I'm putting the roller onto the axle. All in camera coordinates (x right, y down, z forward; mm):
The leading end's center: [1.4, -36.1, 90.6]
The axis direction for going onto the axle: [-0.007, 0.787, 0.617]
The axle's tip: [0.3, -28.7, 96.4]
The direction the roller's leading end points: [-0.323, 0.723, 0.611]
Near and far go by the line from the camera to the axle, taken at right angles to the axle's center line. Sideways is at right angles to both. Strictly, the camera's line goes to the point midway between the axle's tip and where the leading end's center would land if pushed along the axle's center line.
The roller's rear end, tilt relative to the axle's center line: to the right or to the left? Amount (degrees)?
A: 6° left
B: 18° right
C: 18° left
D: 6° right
B
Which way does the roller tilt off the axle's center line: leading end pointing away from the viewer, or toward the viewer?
Away
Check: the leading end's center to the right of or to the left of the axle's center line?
Right
